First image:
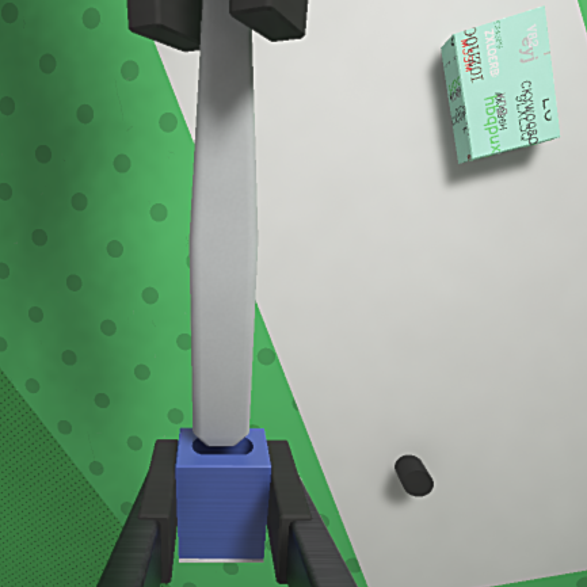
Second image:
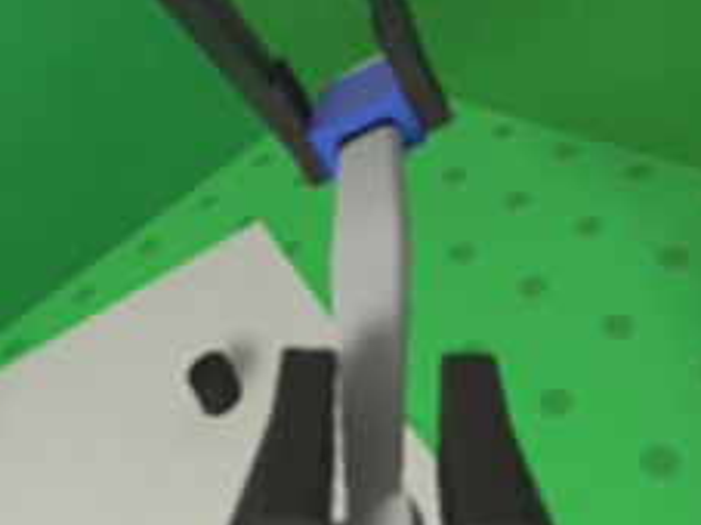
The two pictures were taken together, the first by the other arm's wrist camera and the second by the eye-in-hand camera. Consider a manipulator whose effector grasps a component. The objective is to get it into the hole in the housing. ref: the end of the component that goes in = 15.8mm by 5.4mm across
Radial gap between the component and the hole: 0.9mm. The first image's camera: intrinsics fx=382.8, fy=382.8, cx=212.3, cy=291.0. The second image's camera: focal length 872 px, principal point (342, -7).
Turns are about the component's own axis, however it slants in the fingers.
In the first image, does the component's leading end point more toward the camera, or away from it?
away
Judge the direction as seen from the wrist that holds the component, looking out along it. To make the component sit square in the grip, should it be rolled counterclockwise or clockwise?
clockwise
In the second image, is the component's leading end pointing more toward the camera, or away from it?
away
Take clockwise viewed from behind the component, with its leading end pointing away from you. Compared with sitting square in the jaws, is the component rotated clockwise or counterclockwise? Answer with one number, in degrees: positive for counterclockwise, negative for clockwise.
29
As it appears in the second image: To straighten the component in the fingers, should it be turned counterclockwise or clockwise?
clockwise
